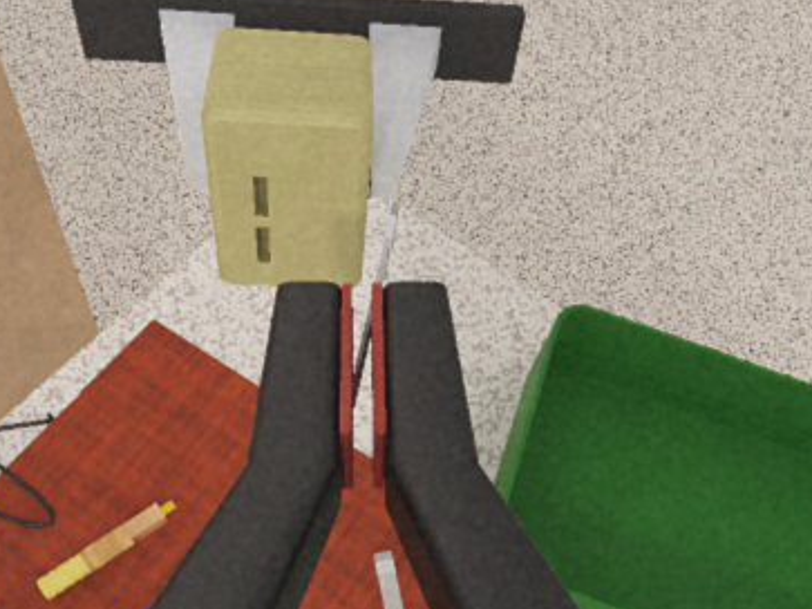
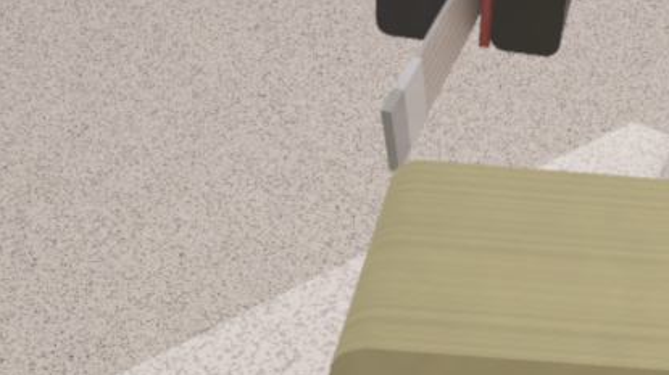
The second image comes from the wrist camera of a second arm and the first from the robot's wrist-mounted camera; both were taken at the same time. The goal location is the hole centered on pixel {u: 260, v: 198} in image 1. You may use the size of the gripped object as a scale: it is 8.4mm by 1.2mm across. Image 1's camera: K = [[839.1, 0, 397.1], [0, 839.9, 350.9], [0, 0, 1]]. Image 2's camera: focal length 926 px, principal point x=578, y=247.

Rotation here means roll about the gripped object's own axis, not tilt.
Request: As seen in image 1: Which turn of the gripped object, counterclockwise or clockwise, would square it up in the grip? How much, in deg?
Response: counterclockwise, 5.4°

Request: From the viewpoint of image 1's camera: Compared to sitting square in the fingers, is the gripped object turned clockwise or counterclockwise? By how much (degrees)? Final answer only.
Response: clockwise, 5.4°

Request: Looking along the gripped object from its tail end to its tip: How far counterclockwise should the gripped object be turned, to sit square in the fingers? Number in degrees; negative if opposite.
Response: 5.4

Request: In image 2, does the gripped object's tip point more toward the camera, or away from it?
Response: toward
